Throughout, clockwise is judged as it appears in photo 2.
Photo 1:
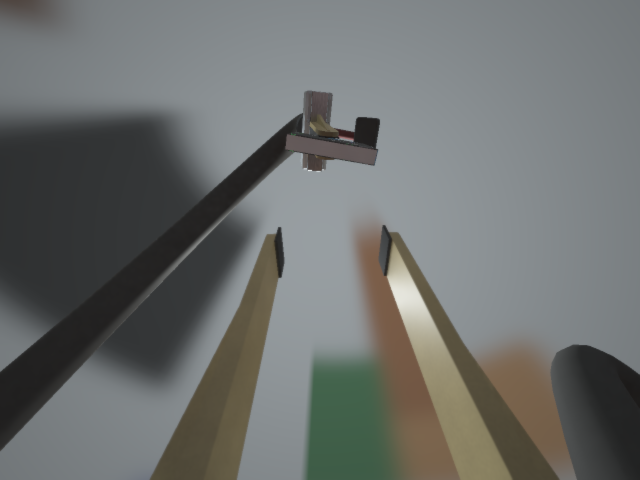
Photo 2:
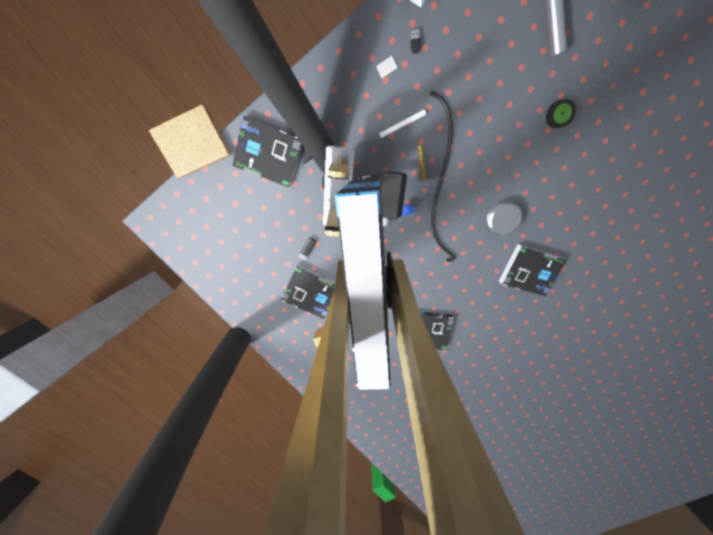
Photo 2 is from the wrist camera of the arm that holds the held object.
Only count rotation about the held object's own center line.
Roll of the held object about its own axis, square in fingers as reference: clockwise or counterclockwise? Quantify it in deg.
Counterclockwise, 4.3°
